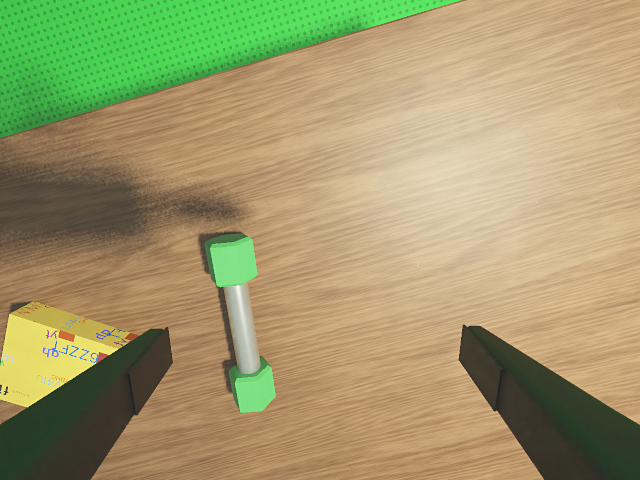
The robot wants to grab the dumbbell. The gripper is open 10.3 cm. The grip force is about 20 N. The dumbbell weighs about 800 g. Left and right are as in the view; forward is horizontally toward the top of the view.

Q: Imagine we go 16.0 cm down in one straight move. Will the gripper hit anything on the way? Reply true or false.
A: false
